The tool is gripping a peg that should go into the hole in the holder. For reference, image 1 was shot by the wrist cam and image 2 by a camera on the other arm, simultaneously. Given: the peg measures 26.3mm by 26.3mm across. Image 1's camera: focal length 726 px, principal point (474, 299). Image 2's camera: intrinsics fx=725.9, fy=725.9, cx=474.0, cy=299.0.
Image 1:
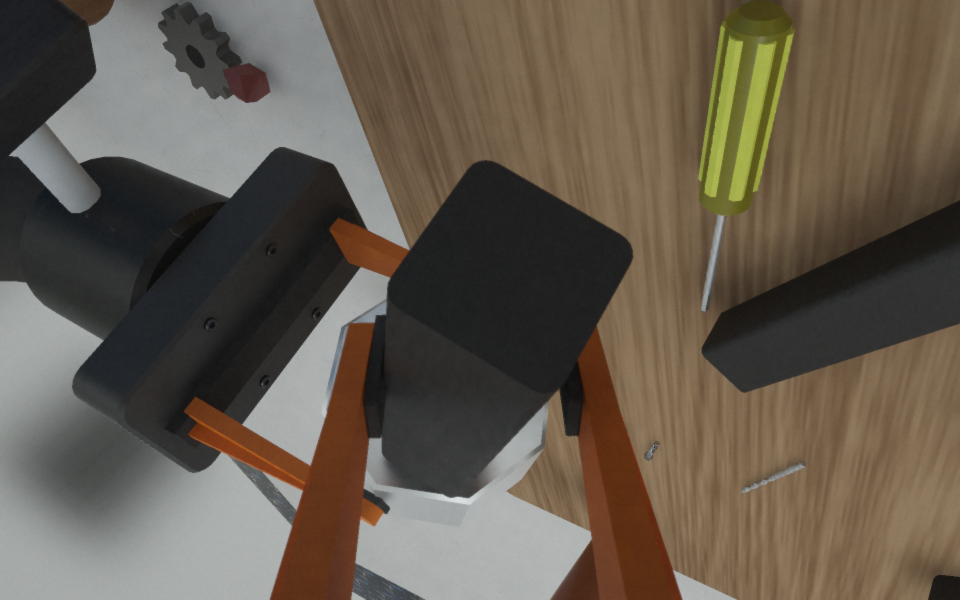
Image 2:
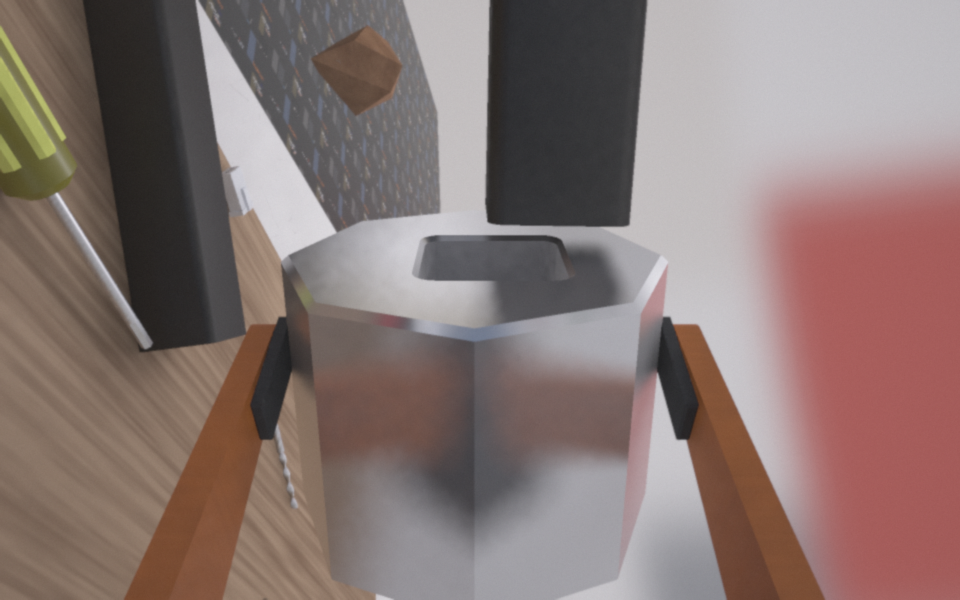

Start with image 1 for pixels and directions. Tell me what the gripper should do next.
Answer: Swing the peg's tail end 3° left and 3° toward the top of the picture, pivoting on its tip. Move the peg 2.0 mm left and 15.2 mm toward the top of the picture. Then slide it straight in.
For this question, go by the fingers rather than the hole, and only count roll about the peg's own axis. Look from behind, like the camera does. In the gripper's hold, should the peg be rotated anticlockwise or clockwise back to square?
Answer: It should be rotated anticlockwise by 31 degrees.
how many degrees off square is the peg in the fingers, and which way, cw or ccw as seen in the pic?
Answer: 31° cw
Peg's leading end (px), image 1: (440, 438)
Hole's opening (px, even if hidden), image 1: (434, 392)
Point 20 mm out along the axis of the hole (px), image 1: (435, 372)
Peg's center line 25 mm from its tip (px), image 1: (448, 420)
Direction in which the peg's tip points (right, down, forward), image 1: [-0.12, 0.36, 0.92]
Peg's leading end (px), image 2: (552, 213)
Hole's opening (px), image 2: (492, 255)
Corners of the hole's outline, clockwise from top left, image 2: (425, 236), (555, 236), (571, 278), (416, 278)
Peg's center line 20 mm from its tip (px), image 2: (557, 108)
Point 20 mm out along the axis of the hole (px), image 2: (493, 148)
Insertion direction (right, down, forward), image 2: [0.00, 0.93, 0.36]
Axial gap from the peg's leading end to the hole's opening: 5.7 mm
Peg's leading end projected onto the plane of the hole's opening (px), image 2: (551, 241)
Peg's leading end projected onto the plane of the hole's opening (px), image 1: (439, 442)
